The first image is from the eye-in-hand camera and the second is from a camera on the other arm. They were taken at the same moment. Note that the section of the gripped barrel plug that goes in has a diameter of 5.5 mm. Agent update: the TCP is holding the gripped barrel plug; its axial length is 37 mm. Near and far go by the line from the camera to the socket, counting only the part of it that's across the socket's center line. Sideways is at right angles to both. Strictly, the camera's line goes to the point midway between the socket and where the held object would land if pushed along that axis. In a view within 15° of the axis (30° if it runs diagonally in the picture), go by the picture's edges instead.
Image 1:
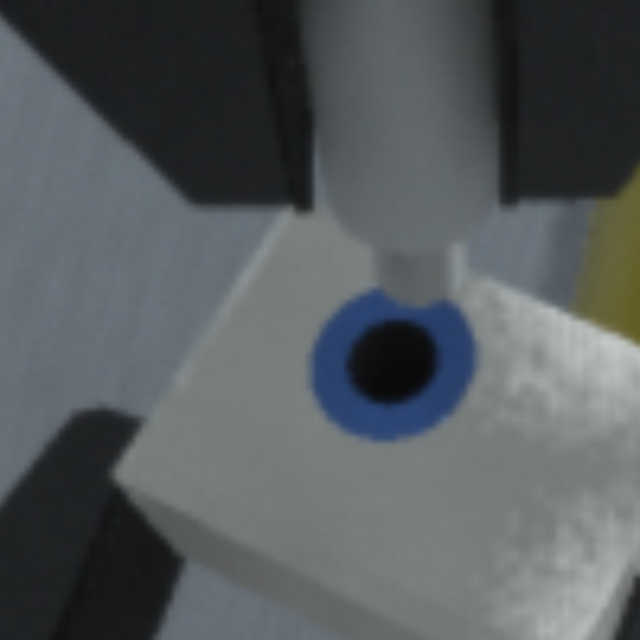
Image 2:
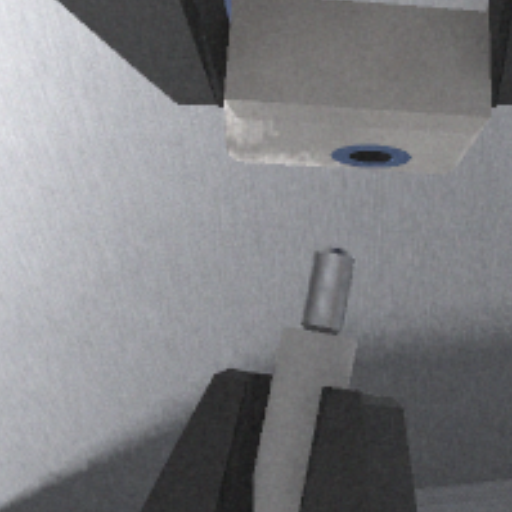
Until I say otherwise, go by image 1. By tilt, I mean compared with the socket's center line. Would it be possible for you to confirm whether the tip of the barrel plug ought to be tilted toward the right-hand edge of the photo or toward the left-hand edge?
It ought to be tilted toward the right-hand edge.
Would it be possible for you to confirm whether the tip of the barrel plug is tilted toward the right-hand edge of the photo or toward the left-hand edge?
It is tilted toward the left-hand edge.
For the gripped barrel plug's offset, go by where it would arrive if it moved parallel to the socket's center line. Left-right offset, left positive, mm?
-4 mm
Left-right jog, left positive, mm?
4 mm
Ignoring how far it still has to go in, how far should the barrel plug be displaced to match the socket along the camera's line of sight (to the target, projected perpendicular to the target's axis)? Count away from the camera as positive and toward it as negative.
+2 mm
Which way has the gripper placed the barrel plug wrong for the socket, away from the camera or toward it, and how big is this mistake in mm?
Toward the camera, 2 mm.
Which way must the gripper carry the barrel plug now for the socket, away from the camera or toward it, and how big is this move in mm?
Away from the camera, 2 mm.
